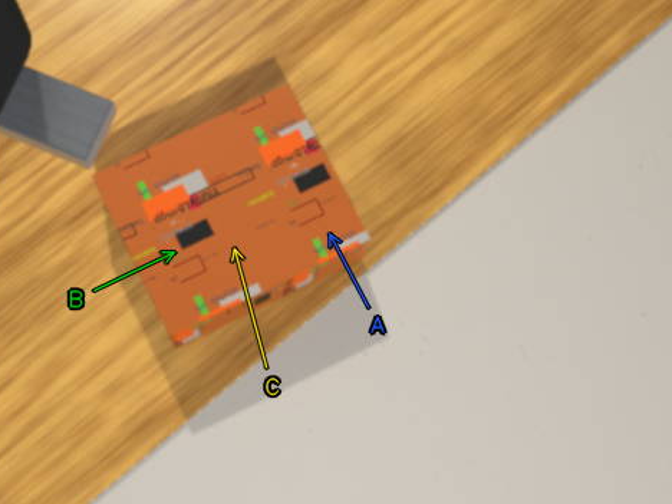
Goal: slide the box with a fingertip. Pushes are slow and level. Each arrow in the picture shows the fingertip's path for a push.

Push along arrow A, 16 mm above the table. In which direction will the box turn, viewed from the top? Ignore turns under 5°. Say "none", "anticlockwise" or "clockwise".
anticlockwise
